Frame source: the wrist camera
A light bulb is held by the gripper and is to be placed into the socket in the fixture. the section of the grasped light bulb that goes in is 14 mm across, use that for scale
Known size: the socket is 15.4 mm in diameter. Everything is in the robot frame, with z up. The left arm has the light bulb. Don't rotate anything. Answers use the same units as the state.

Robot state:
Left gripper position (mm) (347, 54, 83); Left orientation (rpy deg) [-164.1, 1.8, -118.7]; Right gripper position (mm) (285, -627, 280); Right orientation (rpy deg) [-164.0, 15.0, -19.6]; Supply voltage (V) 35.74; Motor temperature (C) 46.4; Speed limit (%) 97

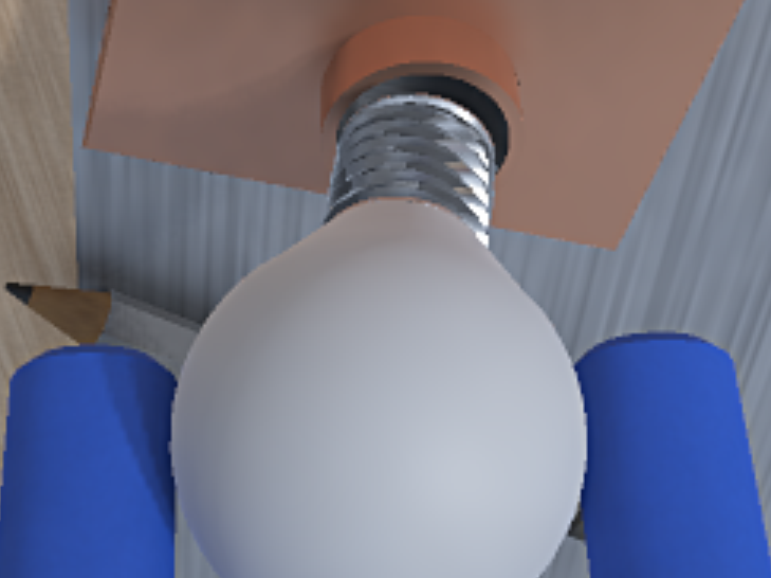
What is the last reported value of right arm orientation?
[-164.0, 15.0, -19.6]

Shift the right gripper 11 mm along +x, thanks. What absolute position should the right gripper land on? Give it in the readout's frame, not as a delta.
(296, -627, 280)

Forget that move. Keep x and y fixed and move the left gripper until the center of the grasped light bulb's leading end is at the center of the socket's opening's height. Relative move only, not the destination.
(0, 0, -2)
